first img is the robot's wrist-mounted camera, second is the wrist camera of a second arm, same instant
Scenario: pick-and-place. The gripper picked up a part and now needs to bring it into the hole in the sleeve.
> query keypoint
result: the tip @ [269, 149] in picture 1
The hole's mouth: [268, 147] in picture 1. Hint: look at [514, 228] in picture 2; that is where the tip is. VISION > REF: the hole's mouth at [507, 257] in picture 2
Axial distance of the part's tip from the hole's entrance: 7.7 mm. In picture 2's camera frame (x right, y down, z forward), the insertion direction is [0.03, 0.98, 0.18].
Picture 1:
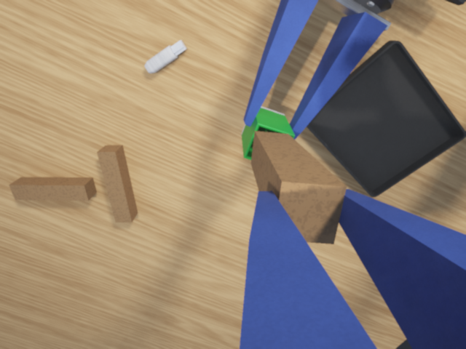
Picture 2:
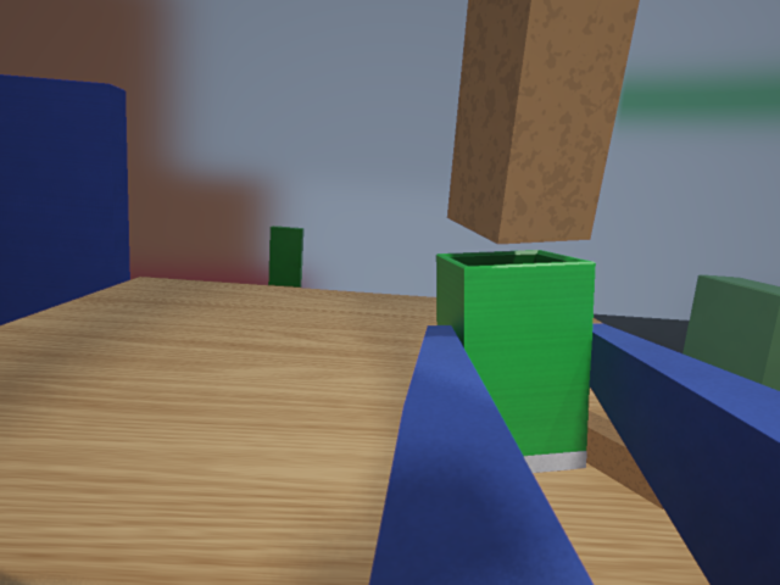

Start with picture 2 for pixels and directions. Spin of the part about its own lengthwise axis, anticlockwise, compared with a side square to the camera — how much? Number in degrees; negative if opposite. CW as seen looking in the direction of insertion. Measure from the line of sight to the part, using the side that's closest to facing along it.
35

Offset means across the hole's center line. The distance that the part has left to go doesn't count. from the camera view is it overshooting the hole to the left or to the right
to the right

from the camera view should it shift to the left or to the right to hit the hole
to the left

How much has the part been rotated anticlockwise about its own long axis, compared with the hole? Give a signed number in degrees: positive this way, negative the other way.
14

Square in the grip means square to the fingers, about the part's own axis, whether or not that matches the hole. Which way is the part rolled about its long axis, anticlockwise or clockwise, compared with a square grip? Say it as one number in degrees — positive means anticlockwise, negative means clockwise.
-6

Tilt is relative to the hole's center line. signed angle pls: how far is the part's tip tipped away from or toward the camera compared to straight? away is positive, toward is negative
+10°

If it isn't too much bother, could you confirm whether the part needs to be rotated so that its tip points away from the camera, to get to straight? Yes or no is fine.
No
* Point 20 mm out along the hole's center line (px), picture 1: [271, 158]
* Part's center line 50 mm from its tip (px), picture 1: [280, 167]
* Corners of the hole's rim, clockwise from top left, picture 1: [259, 126], [291, 137], [277, 166], [247, 156]
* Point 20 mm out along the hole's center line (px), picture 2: [508, 180]
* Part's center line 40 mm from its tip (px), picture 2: [539, 59]
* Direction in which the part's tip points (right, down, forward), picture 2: [-0.05, 0.93, 0.36]
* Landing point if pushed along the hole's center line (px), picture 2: [514, 257]
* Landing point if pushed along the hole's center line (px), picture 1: [268, 145]
